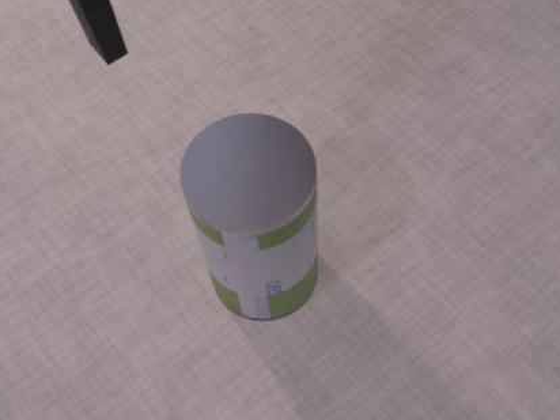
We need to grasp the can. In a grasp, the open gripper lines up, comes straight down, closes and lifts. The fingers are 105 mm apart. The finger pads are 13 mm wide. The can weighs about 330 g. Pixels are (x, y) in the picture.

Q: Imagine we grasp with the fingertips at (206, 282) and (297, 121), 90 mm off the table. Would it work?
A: Yes
